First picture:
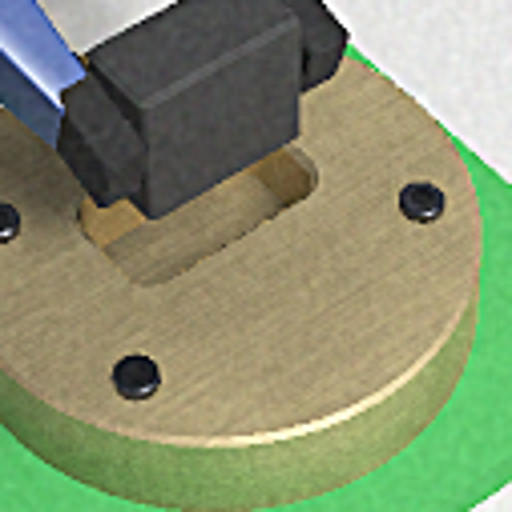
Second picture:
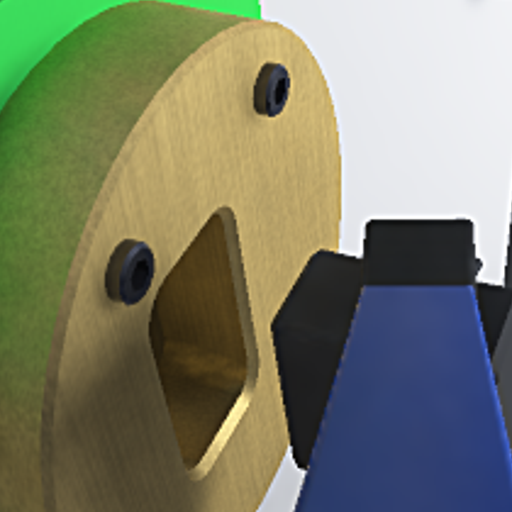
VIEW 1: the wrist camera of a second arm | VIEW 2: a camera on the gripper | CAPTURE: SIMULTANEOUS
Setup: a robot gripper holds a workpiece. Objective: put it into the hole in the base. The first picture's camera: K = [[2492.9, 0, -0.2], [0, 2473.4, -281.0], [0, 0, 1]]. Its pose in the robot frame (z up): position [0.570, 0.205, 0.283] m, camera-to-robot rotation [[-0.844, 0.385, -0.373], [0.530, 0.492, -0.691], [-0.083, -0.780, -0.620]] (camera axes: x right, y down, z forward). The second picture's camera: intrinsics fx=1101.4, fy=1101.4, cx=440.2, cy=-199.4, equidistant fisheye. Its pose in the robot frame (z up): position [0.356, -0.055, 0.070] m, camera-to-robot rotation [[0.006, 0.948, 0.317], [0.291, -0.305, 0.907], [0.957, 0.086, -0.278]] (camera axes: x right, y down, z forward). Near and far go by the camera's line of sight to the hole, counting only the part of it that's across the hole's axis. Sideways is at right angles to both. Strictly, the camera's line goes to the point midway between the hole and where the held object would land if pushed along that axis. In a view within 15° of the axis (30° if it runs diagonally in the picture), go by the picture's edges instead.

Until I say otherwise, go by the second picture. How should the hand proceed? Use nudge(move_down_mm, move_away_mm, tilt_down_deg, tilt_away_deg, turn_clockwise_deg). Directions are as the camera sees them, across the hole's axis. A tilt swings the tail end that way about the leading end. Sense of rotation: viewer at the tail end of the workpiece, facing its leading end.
nudge(1.5, -1.4, 0, 0, 0)
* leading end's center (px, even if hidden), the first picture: (199, 153)
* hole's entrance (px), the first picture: (194, 192)
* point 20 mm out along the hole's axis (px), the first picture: (188, 92)
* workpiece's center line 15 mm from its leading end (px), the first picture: (195, 75)
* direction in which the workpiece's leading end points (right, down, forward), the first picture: [0.08, 0.78, 0.62]
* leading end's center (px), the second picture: (302, 361)
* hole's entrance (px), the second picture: (210, 349)
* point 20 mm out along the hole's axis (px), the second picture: (382, 395)
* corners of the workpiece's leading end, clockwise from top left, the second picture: (312, 253), (329, 392), (293, 460), (270, 324)
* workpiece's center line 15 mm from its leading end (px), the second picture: (435, 393)
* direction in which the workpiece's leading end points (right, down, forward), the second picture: [-0.96, -0.09, 0.28]
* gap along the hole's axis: 10.1 mm
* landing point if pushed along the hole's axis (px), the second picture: (218, 338)
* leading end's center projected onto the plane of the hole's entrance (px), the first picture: (202, 203)
